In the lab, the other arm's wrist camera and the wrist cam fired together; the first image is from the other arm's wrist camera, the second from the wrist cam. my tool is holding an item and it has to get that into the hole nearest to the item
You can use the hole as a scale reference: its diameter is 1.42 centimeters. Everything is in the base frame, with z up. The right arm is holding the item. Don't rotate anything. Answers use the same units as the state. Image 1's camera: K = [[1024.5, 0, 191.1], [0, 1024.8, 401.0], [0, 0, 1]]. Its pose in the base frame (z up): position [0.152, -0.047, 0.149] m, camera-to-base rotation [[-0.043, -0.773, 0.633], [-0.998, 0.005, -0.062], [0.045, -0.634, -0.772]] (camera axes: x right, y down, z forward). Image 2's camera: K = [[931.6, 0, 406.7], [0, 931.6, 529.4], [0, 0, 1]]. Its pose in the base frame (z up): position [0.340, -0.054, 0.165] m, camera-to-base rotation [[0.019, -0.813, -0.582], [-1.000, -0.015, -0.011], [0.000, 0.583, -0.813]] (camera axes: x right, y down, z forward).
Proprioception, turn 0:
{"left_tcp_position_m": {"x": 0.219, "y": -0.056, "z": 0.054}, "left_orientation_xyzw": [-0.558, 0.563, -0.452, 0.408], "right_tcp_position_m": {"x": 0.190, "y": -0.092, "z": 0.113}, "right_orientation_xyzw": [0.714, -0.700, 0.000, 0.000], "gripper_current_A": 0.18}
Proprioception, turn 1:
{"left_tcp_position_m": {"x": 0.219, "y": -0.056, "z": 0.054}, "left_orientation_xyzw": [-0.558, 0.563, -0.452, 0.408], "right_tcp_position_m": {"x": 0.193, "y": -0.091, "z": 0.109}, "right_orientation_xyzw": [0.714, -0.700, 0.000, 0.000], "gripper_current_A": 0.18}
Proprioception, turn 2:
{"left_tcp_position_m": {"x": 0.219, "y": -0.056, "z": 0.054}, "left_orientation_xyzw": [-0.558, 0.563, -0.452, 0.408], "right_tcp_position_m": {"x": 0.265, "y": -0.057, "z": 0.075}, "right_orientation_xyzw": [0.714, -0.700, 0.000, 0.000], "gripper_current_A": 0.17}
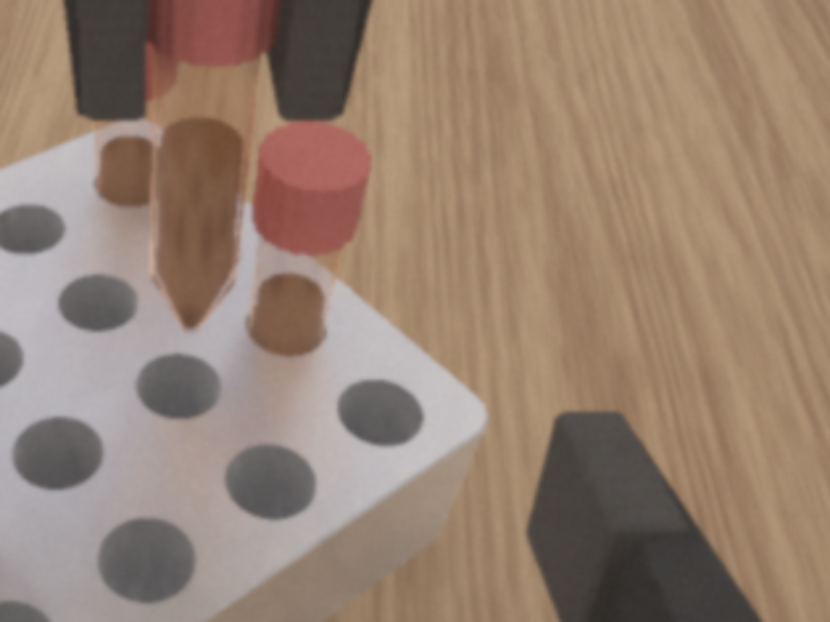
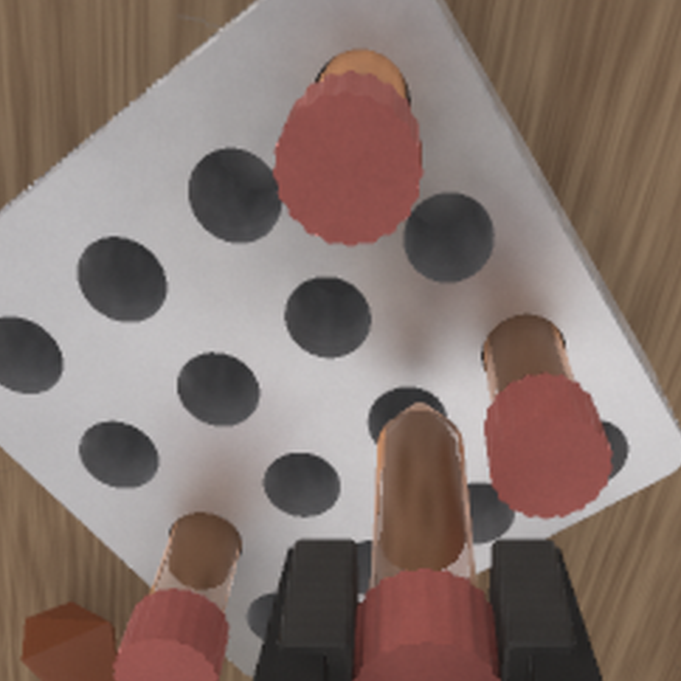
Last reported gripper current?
0.17 A
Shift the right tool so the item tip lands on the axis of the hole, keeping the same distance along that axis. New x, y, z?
{"x": 0.259, "y": -0.055, "z": 0.075}
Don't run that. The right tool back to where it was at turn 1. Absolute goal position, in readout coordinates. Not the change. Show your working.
Now at {"x": 0.265, "y": -0.057, "z": 0.075}
Move by {"x": -0.072, "y": -0.034, "z": 0.034}
x: 0.265 - 0.072 = 0.193
y: -0.057 - 0.034 = -0.091
z: 0.075 + 0.034 = 0.109
So: {"x": 0.193, "y": -0.091, "z": 0.109}
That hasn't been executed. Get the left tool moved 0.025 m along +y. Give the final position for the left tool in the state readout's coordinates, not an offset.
{"x": 0.219, "y": -0.031, "z": 0.054}
